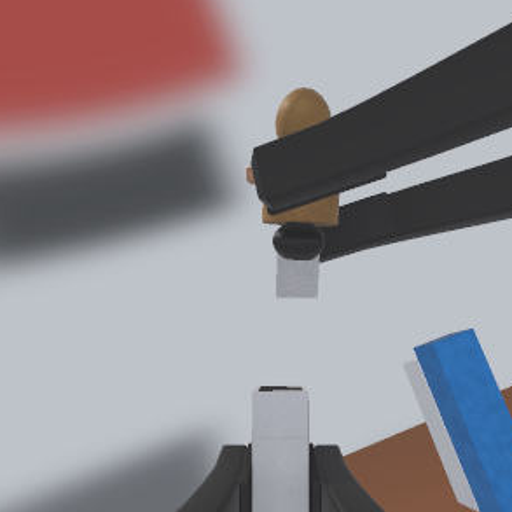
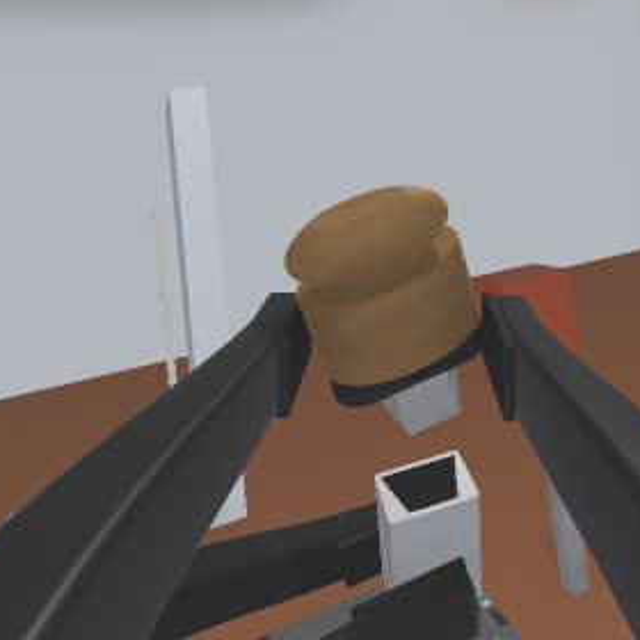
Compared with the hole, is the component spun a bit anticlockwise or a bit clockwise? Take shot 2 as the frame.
clockwise
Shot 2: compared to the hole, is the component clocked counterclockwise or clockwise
clockwise
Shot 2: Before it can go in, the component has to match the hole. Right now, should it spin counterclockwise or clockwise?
counterclockwise
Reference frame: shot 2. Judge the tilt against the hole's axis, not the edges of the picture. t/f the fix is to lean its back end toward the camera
false
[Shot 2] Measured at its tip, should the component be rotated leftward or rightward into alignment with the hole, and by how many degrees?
Leftward, 13°
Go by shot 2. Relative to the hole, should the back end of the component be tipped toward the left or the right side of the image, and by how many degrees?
Toward the right side, 13 degrees
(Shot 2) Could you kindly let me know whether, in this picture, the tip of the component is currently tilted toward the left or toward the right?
The tip is tilted toward the right.
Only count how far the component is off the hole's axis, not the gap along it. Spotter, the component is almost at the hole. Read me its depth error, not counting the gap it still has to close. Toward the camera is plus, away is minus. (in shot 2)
+5 mm
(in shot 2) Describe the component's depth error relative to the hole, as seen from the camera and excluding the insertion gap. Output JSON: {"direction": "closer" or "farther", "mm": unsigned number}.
{"direction": "closer", "mm": 5}
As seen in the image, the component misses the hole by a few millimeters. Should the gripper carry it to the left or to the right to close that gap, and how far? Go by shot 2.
To the left, 2 mm
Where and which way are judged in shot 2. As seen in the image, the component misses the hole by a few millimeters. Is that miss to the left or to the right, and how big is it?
To the right, 2 mm
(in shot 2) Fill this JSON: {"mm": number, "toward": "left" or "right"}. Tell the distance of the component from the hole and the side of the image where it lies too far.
{"mm": 2, "toward": "right"}
